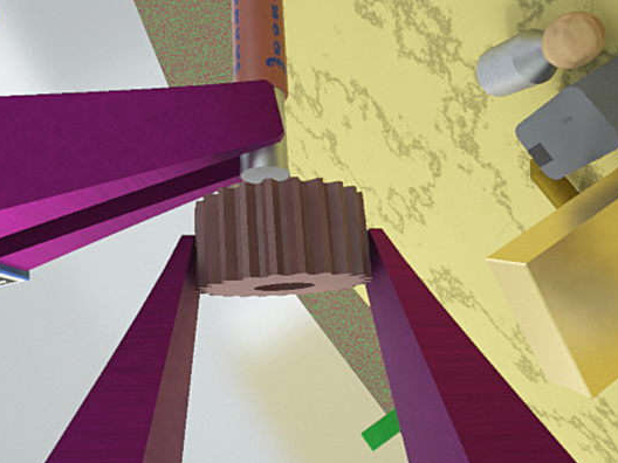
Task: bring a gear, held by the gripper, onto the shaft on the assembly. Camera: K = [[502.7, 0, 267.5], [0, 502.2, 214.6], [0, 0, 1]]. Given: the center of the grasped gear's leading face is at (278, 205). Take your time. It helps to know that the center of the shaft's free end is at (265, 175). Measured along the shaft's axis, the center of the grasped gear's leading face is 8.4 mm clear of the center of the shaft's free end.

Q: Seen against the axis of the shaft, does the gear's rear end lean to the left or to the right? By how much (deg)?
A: 1.0° right
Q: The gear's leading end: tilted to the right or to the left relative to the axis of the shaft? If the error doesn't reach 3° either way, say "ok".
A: ok
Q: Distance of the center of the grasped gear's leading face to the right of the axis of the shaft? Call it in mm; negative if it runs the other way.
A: 3
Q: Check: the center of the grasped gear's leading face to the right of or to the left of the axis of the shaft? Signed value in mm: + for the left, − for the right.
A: -3
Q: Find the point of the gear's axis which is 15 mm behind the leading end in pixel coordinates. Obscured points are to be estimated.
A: (282, 265)
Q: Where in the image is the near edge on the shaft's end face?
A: (264, 166)
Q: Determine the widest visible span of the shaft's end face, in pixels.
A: 48
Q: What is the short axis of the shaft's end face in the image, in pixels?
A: 17
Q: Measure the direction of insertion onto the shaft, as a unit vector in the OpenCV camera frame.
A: [-0.04, -0.96, 0.28]
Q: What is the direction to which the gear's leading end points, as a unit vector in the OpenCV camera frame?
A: [-0.06, -0.96, 0.26]
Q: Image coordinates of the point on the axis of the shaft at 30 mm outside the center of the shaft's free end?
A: (270, 294)
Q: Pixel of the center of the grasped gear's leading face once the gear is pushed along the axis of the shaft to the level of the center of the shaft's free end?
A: (277, 173)
